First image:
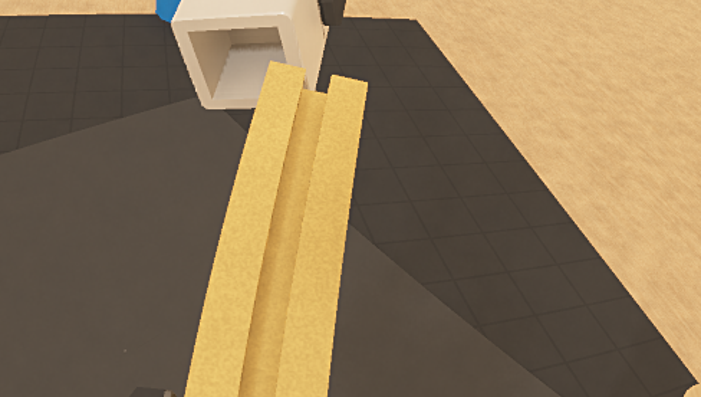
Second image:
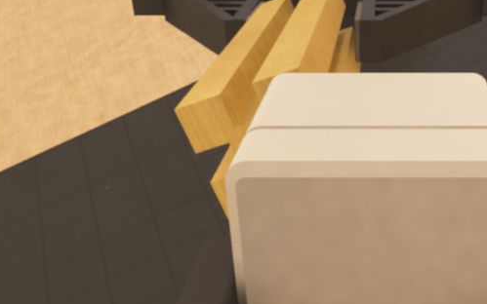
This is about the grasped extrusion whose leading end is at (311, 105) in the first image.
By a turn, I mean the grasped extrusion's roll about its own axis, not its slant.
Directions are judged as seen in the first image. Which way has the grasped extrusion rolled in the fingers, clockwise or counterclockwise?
clockwise

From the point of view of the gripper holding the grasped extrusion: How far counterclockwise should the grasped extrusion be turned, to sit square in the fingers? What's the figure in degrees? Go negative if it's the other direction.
+18.7
